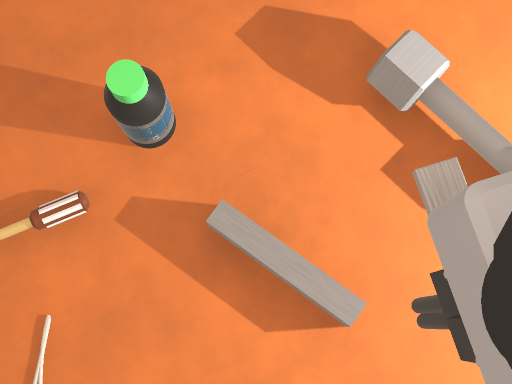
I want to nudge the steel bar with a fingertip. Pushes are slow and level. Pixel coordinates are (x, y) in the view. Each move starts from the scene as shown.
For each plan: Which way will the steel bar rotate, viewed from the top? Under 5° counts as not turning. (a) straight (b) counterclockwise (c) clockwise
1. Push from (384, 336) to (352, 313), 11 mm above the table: a
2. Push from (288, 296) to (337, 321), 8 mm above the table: a
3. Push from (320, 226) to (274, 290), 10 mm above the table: c
